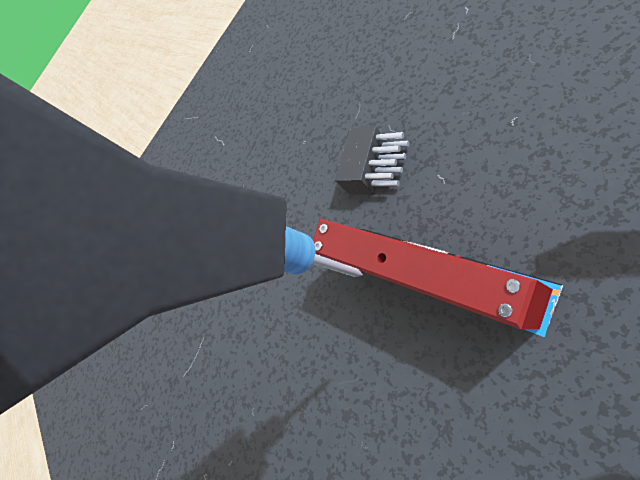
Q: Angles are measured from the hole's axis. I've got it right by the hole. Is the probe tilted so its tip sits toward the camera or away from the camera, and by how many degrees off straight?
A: Tip away from the camera, 2°
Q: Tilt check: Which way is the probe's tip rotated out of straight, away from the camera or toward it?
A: The tip is rotated 2° away from the camera.
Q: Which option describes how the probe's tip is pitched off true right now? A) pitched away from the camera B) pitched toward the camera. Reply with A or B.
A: A
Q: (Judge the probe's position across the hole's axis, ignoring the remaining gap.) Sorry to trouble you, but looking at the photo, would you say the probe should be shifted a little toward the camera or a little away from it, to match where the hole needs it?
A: away
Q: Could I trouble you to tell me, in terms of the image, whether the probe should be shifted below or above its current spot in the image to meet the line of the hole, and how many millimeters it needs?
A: Above, 8 mm
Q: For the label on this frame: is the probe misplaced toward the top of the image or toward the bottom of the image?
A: Bottom
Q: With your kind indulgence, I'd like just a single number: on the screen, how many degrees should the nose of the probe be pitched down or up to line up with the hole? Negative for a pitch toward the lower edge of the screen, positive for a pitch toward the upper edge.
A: +3°
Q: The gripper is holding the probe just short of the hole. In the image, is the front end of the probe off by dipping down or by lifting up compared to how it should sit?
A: down
